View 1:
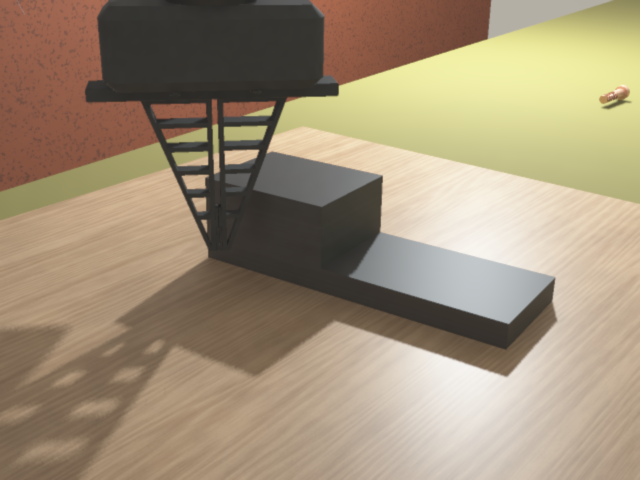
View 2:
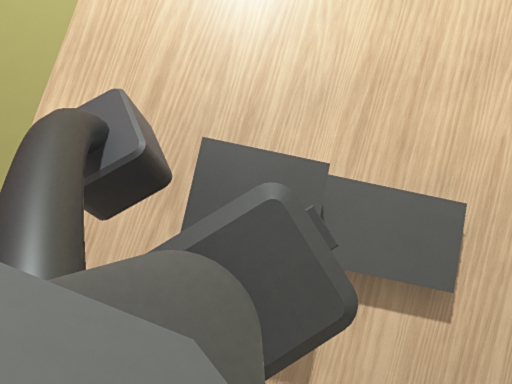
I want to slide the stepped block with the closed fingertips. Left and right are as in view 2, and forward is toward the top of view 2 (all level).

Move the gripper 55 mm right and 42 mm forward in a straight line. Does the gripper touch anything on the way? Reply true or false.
true
